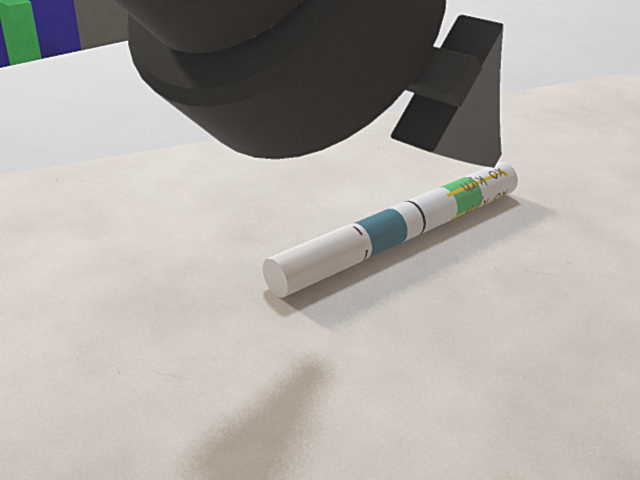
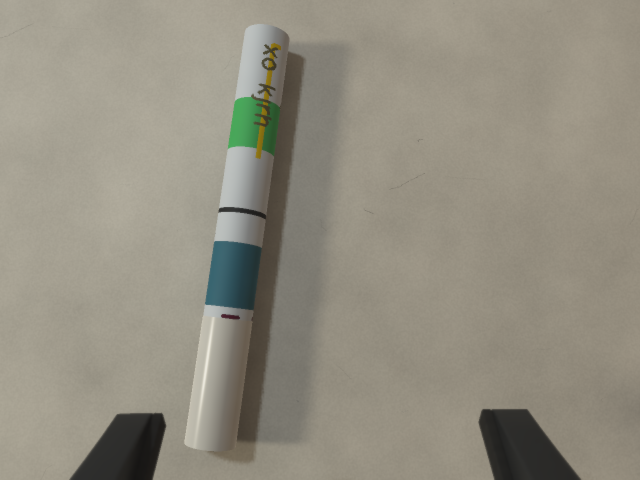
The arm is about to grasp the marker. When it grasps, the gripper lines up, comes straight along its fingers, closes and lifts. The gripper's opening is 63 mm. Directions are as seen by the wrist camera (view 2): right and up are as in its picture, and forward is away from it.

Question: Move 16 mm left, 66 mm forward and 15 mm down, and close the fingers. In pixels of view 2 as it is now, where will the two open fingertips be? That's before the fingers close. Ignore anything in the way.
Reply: [171, 397] and [368, 395]

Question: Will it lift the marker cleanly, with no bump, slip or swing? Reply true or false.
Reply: true

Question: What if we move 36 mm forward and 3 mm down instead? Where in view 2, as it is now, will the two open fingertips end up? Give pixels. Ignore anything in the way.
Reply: [202, 384] and [440, 382]
